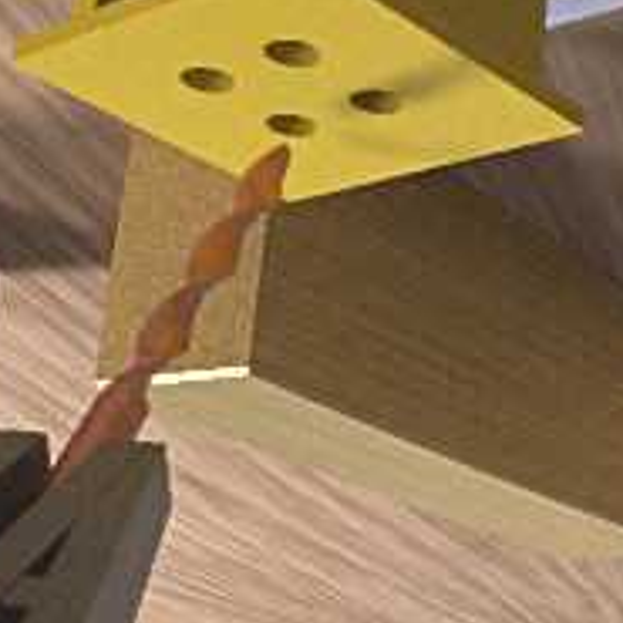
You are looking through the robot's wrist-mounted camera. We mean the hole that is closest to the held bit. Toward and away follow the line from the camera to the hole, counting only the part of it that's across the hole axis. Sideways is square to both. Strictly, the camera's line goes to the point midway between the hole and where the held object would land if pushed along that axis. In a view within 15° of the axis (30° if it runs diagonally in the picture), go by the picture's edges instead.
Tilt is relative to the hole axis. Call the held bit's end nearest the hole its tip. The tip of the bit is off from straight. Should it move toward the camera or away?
toward
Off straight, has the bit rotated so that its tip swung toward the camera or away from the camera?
Away from the camera
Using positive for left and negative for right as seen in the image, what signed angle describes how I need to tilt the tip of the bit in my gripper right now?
17°
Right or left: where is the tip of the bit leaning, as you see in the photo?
right
